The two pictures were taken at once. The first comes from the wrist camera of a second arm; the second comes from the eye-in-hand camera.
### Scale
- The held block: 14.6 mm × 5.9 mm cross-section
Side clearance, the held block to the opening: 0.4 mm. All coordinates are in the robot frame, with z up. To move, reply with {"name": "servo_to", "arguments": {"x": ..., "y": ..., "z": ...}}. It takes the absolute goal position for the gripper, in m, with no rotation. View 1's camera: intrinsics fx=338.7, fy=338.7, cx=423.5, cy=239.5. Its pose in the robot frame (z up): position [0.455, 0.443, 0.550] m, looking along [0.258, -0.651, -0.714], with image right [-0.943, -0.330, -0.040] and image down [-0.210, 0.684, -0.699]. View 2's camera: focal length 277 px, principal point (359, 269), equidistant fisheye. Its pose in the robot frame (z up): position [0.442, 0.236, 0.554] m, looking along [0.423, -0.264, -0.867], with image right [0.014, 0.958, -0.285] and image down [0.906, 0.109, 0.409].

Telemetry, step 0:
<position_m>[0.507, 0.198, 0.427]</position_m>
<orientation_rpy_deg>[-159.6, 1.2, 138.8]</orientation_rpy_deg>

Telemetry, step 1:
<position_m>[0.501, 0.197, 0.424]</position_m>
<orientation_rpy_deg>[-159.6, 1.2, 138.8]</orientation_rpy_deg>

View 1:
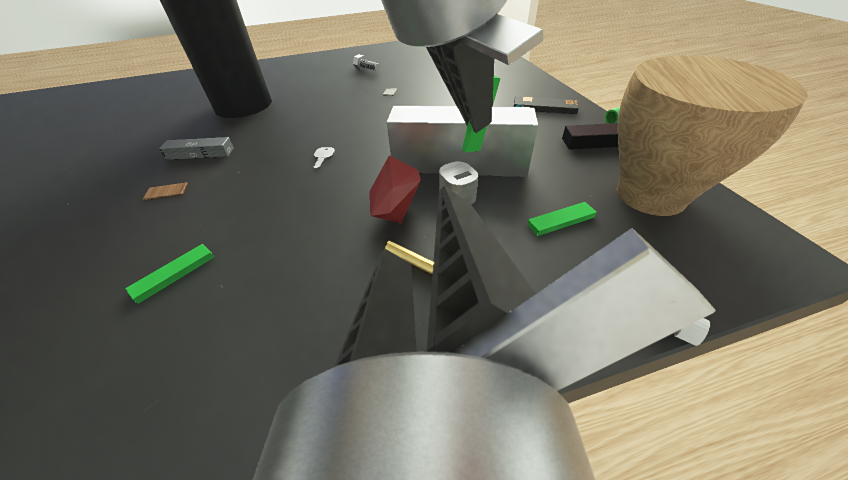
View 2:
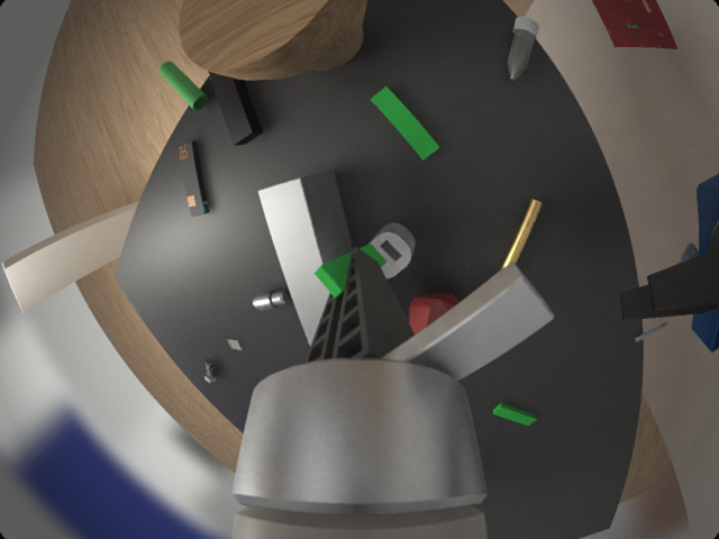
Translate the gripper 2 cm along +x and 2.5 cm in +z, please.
{"name": "servo_to", "arguments": {"x": 0.521, "y": 0.197, "z": 0.449}}
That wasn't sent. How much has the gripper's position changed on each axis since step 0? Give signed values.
[-0.006, -0.001, -0.003]
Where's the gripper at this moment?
[0.501, 0.197, 0.424]
